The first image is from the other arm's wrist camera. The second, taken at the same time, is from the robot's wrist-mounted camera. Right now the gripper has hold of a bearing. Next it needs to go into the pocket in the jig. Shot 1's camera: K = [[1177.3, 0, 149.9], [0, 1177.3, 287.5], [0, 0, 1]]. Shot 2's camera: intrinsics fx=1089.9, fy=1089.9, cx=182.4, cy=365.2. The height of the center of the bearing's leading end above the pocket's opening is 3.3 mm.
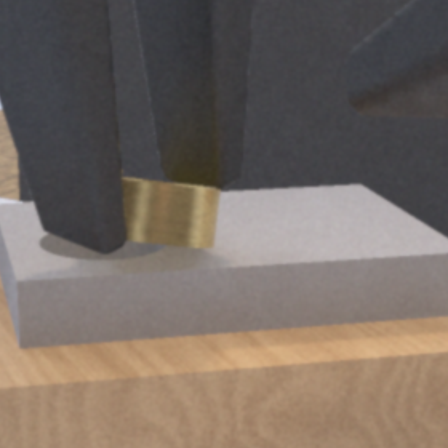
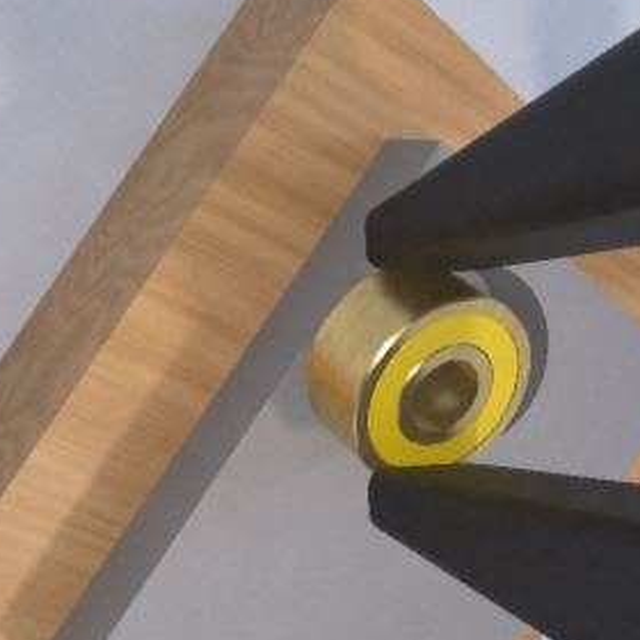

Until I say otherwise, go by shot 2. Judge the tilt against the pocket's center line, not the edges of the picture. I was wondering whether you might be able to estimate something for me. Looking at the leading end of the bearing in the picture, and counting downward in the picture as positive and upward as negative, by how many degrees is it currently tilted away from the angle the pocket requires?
-12°
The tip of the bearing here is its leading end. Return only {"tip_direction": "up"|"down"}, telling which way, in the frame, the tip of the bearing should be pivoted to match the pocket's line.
{"tip_direction": "down"}
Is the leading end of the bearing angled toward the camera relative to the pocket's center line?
Yes
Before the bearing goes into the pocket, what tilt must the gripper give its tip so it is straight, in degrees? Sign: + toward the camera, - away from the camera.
-9°
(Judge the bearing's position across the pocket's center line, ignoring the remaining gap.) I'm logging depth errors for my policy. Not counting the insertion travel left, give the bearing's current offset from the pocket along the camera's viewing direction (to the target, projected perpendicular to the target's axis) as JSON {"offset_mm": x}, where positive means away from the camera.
{"offset_mm": -13.5}
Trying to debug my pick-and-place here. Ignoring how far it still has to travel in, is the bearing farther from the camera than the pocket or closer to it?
Closer
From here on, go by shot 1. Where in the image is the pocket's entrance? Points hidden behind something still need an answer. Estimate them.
(103, 241)
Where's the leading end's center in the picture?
(148, 239)
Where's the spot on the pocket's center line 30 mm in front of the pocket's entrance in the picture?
(100, 85)
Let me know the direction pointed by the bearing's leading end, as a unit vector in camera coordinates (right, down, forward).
[-0.12, 0.99, 0.09]
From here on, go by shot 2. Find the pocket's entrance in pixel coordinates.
(469, 358)
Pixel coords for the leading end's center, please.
(393, 355)
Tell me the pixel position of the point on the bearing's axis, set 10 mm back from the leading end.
(441, 392)
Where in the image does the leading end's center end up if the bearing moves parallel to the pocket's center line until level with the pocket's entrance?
(379, 349)
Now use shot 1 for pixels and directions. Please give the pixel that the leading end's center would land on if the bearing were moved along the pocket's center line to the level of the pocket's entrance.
(148, 257)
